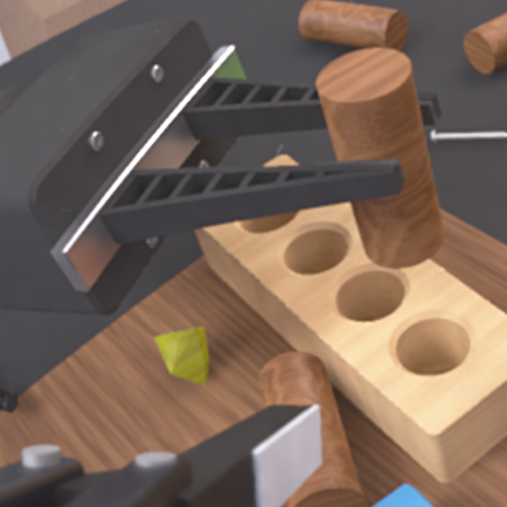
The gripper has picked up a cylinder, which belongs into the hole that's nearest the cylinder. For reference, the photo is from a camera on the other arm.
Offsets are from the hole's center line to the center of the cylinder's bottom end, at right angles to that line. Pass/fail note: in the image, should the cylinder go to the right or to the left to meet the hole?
To the right
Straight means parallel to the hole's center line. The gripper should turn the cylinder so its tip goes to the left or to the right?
So the tip goes to the left.
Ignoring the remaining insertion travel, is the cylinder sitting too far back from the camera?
Yes.
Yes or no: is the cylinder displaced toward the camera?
No
